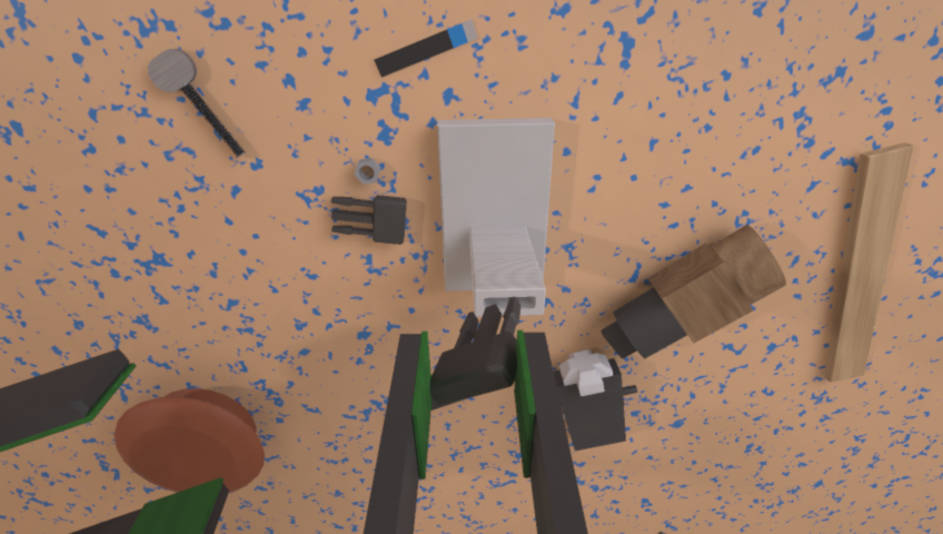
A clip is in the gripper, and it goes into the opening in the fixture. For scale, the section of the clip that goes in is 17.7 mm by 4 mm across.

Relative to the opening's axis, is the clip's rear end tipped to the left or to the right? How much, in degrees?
left, 15°
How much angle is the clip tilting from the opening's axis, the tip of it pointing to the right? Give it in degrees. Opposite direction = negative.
15
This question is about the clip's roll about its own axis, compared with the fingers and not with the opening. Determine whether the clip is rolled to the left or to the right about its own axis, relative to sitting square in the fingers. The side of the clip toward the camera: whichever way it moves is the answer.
left
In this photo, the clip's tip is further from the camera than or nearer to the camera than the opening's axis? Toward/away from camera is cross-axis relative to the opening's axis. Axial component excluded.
nearer
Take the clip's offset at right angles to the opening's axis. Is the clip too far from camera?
No
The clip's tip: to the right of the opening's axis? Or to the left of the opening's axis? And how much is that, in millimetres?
left, 5 mm
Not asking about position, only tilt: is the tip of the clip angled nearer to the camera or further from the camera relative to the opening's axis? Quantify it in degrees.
further, 3°
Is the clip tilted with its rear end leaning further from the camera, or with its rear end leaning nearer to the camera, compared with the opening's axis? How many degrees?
nearer, 3°
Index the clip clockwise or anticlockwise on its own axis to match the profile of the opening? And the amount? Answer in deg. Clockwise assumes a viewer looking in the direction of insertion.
clockwise, 29°
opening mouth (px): (509, 303)
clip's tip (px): (494, 310)
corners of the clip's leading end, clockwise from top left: (467, 312), (515, 295), (521, 307), (474, 323)
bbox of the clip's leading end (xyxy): [467, 295, 521, 323]
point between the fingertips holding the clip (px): (472, 362)
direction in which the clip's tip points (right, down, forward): [0.23, -0.48, 0.85]
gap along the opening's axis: 26 mm
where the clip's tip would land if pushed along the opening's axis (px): (488, 265)
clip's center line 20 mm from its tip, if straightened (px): (500, 355)
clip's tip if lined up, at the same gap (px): (518, 351)
